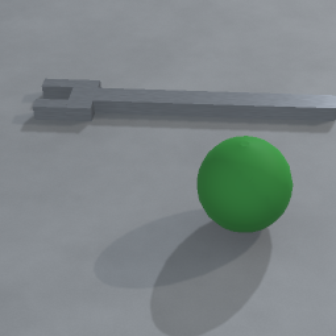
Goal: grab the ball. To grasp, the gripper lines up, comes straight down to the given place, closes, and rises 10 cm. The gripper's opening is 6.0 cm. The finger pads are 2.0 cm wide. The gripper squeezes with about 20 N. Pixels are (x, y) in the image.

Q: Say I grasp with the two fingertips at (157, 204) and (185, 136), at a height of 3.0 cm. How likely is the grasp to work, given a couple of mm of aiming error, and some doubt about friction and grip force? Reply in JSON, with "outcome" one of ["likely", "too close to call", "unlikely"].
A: {"outcome": "unlikely"}
